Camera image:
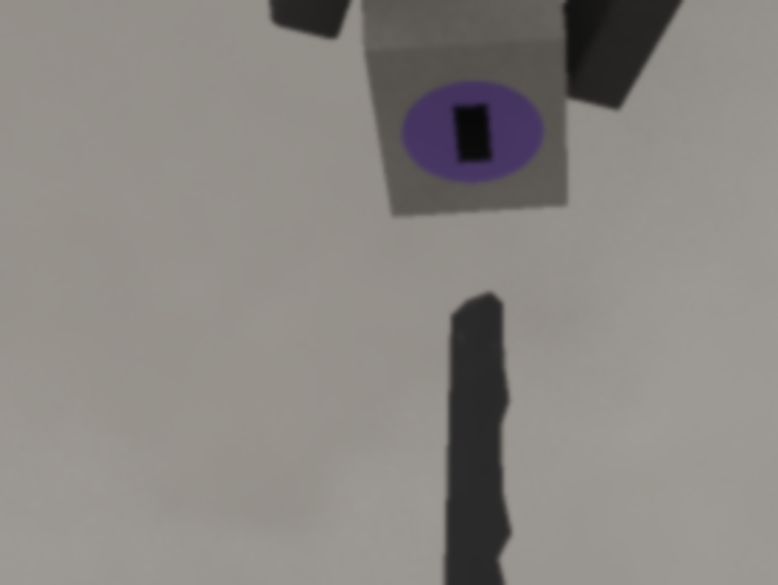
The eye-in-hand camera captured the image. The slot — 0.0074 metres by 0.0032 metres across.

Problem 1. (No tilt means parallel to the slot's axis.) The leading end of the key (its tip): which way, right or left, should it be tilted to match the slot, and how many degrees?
Left, 4°

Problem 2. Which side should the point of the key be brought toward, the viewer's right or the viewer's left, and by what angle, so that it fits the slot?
The viewer's left, 4°

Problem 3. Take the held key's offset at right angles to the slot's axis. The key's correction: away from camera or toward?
Toward the camera.

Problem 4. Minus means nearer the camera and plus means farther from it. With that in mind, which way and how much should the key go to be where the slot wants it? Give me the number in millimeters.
-9.3 mm

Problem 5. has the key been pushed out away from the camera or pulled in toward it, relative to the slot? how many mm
pushed out away from the camera, 9.3 mm

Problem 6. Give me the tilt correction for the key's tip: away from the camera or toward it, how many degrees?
Away from the camera, 2°

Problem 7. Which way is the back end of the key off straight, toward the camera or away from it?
Away from the camera, by 2°.

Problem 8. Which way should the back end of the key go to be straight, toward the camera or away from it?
Toward the camera, by 2°.

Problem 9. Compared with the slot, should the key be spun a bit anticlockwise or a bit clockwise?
clockwise

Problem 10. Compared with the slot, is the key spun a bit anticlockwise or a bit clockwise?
anticlockwise
